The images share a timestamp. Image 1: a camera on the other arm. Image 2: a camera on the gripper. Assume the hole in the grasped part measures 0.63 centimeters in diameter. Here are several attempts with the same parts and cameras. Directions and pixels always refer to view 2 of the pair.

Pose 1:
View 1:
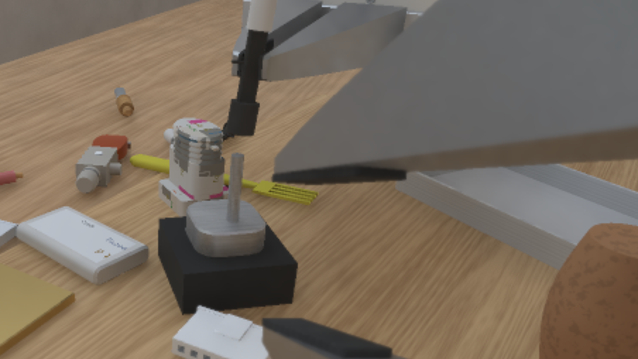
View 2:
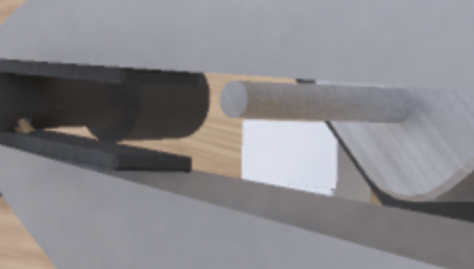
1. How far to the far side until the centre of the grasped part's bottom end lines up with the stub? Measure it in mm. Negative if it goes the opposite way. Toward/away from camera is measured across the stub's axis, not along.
0.2
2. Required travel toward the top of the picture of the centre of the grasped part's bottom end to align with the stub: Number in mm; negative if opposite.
0.0
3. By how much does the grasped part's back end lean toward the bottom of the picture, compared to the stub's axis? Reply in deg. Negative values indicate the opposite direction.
3
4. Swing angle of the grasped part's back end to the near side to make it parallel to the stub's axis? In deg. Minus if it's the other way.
-8
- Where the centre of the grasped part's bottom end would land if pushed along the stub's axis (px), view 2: [234, 99]

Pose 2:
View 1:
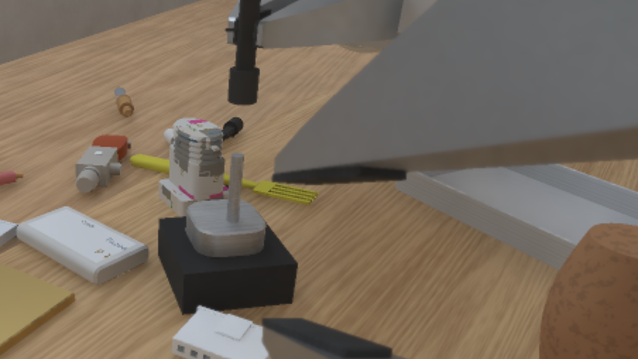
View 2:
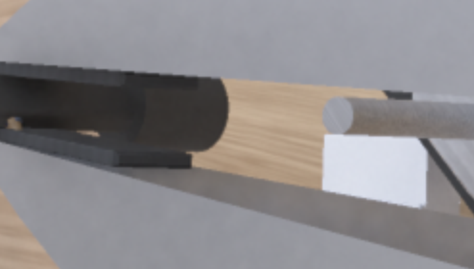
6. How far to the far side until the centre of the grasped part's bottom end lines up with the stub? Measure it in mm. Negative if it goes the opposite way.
0.0
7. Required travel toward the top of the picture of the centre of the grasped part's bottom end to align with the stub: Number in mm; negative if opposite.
0.0
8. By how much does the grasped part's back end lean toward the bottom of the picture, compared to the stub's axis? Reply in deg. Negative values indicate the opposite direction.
0
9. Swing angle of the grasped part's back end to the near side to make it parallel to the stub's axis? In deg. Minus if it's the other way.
0
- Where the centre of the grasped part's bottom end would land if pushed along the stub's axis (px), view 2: [337, 115]
